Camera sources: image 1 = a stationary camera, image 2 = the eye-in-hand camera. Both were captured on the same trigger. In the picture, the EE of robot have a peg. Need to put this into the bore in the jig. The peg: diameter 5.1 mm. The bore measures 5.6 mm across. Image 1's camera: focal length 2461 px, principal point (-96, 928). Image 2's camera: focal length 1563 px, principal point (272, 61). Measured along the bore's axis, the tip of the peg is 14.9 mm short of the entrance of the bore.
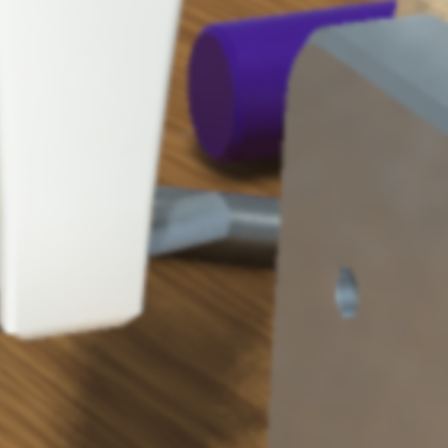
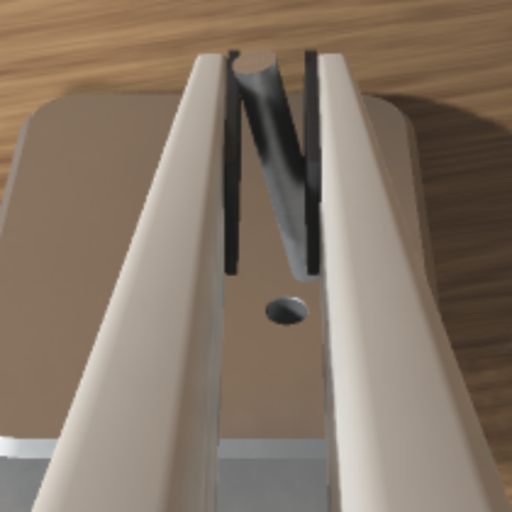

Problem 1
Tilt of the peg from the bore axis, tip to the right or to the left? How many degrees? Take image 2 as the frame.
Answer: 13° right

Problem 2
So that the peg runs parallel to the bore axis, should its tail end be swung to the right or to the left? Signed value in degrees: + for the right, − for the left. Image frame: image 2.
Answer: 13

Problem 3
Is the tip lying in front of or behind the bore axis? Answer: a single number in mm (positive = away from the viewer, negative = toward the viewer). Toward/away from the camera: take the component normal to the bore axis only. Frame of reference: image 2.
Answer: -9.8
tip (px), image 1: (216, 215)
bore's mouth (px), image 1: (346, 292)
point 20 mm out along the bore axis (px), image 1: (180, 317)
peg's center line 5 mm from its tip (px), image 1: (178, 224)
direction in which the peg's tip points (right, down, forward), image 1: [0.87, -0.31, 0.38]
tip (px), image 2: (312, 268)
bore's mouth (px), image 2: (286, 310)
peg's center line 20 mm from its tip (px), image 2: (275, 138)
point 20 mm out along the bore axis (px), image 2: (287, 189)
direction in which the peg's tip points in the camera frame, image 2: [0.23, 0.83, 0.50]
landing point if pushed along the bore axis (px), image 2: (310, 359)
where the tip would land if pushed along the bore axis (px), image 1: (341, 197)

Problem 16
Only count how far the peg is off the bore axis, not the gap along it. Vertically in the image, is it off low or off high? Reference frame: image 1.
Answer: High

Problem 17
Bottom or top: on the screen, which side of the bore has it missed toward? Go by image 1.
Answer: top
